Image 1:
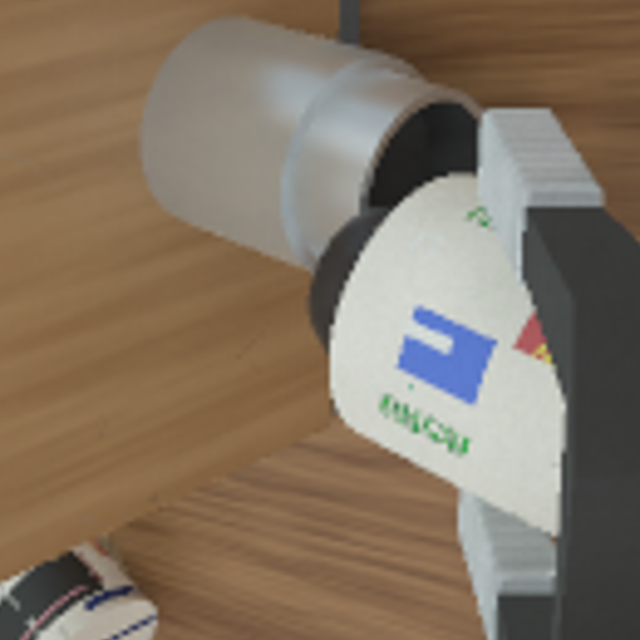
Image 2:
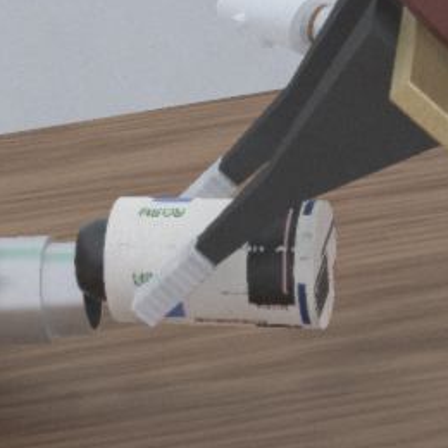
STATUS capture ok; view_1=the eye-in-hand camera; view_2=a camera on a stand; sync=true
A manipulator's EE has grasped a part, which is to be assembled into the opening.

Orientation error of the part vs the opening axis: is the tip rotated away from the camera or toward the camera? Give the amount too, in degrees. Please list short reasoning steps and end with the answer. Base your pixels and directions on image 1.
If it were straight, the part would be seen about 52° from end-on
It's seen about 56° from end-on
Its tail end leans 56 - 52 = 4° away from the camera, so its tip points toward the camera
So: Toward, 4 deg
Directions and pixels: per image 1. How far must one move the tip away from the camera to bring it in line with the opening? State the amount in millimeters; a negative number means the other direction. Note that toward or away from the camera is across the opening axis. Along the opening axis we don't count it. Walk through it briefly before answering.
Image 1: tip at [358, 278], opening at [428, 190]
Image 2: tip at [84, 258], opening at [93, 288]
Let g be the gap along the axis, d the offset away from image 1's camera, and s the offset downward in image 1
s ≈ 12.8 mm
In image 1 it looks -4.5 mm out along the axis: 0.8 g + 0.6 d - 0.02 s = -4.5
In image 2 it looks -7.9 mm across the axis (down is positive): 1.0 d + 0.01 s = -7.9
Solving: g = 0.7 mm, d = -8.0 mm
So: 8.0
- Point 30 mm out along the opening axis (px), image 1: [634, 258]
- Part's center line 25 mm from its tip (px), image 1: [528, 356]
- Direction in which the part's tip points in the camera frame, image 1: [-0.69, -0.37, 0.62]
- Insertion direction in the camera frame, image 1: [-0.67, -0.32, 0.67]
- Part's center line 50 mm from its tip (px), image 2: [271, 263]
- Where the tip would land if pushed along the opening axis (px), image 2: [80, 258]
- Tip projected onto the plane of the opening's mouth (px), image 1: [353, 276]
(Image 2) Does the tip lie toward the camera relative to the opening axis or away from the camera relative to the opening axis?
Toward
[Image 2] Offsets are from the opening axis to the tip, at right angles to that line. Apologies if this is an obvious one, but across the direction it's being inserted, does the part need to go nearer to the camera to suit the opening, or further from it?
further
